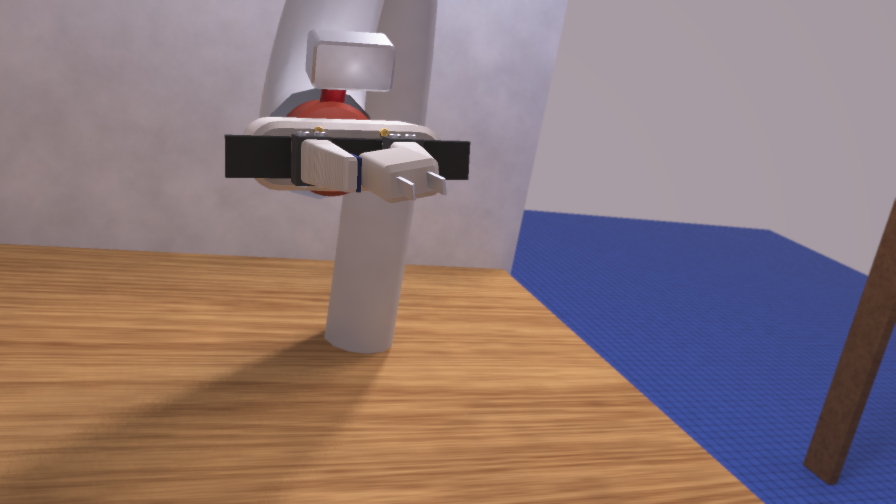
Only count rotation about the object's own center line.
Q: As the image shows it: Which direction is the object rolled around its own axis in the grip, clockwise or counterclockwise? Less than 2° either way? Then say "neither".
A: Counterclockwise

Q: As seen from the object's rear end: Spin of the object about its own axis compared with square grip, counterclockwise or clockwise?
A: Clockwise
